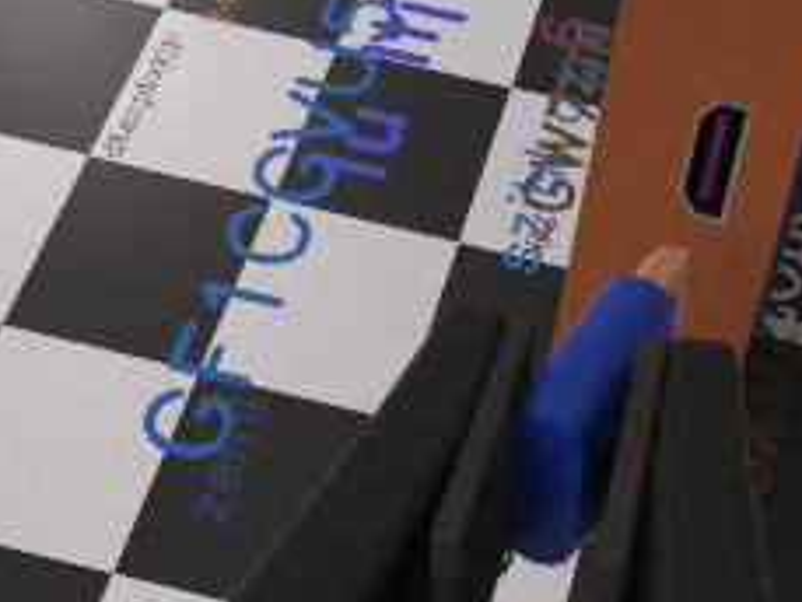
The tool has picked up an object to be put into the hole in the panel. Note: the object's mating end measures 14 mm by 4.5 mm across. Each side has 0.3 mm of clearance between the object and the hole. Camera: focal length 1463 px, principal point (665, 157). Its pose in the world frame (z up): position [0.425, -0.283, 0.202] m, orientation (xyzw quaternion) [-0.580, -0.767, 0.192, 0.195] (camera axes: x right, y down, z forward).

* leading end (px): (662, 307)
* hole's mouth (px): (712, 160)
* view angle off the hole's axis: 25 deg
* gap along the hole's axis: 34.0 mm
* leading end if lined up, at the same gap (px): (664, 301)
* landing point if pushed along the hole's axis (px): (711, 166)
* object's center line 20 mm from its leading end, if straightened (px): (622, 423)

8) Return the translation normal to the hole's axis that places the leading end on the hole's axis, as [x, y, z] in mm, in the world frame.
[-0.4, 0.0, 0.6]

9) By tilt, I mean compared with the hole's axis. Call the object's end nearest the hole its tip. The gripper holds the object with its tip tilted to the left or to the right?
The tip is tilted to the right.

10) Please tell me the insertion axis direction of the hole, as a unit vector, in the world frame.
[-0.84, 0.00, -0.54]

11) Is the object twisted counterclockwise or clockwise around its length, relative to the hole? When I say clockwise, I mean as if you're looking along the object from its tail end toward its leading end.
counterclockwise

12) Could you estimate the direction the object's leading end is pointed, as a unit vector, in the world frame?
[-0.83, 0.13, -0.54]

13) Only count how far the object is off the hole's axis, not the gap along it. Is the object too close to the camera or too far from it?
Too far

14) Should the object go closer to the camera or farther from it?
Closer
